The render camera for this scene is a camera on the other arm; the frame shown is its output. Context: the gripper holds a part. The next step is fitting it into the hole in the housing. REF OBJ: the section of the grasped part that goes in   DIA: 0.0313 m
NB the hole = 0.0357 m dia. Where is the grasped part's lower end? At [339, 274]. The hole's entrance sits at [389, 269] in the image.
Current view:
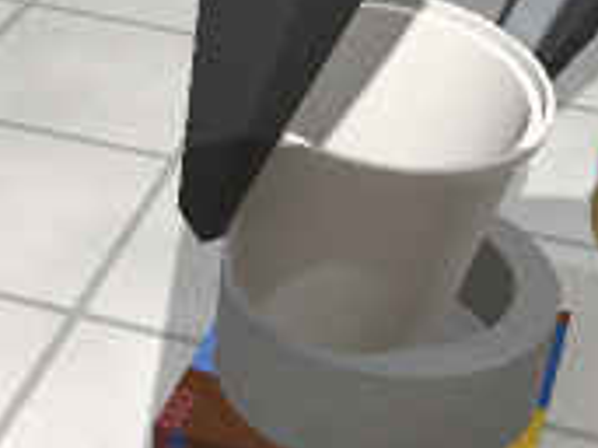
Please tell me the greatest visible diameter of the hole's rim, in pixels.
251 px
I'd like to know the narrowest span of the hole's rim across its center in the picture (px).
142 px
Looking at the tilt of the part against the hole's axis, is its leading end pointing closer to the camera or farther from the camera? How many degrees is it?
Farther, 5°
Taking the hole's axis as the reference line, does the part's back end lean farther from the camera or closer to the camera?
Closer
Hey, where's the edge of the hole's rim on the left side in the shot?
[266, 251]
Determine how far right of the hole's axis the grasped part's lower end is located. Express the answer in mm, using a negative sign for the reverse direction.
-6.9
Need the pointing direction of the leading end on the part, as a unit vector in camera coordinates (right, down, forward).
[-0.11, 0.78, 0.62]
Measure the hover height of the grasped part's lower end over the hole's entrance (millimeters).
1.9 mm
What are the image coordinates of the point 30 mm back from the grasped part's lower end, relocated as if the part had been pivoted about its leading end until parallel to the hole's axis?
[364, 85]
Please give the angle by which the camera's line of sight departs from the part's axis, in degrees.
50°
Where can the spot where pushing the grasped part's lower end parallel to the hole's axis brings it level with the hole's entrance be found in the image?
[338, 285]
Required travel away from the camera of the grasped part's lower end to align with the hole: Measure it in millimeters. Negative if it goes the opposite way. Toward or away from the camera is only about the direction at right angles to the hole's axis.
+6.0
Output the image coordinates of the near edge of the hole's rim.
[381, 344]
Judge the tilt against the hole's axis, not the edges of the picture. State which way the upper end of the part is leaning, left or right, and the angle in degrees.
Right, 4 degrees
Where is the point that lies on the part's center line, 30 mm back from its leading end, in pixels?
[380, 98]
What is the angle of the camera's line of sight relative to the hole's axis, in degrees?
55°
